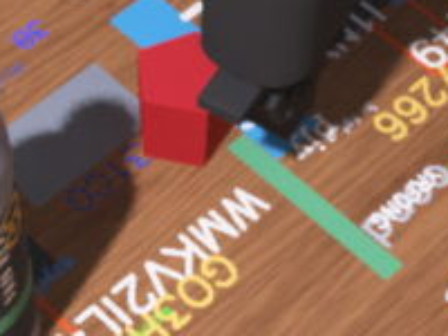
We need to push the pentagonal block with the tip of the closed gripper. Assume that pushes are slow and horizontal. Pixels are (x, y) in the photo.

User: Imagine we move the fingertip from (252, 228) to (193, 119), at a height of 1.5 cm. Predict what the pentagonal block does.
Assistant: It slides along with almost no turn.
